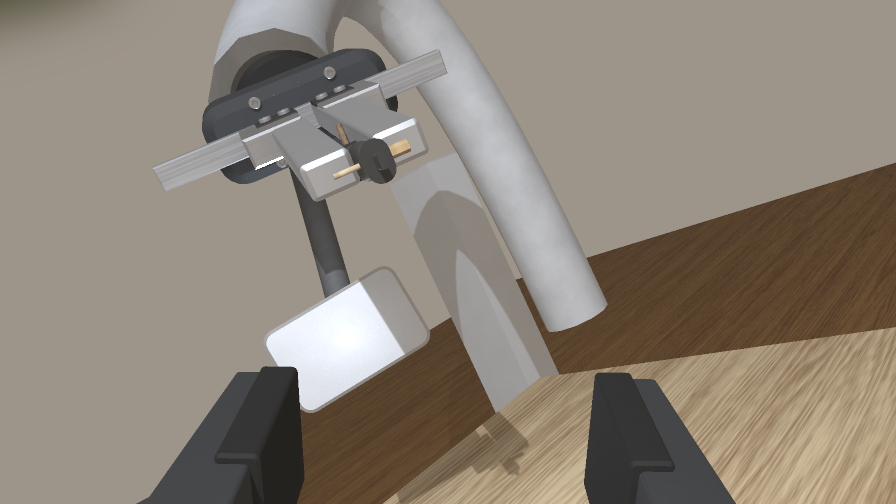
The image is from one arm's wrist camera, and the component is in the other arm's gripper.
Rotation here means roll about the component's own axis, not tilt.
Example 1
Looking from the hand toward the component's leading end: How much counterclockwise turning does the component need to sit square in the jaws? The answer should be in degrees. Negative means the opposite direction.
0
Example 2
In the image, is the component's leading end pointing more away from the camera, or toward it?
toward
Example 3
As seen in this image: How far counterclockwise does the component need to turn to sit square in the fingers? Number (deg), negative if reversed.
0
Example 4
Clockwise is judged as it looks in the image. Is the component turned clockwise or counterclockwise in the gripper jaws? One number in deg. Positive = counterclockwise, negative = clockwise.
0
